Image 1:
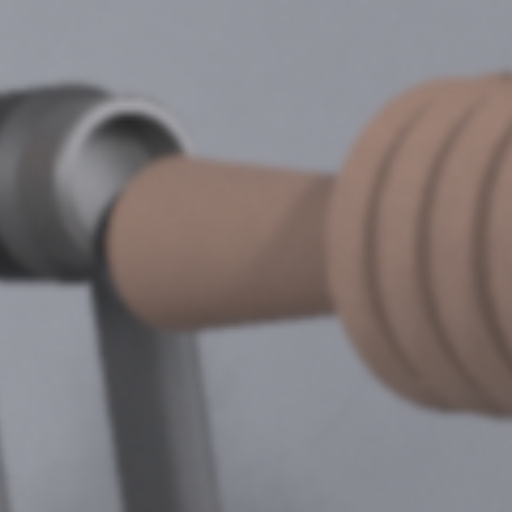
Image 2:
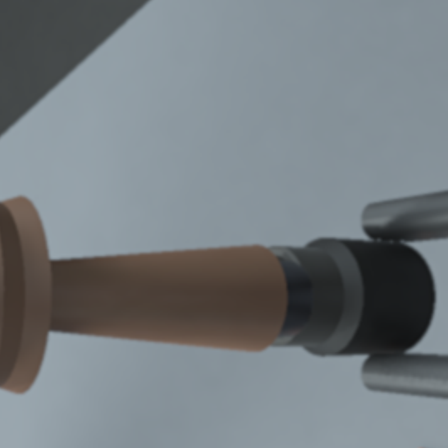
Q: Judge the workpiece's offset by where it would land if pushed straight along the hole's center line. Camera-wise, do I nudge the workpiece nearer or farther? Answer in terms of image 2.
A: farther
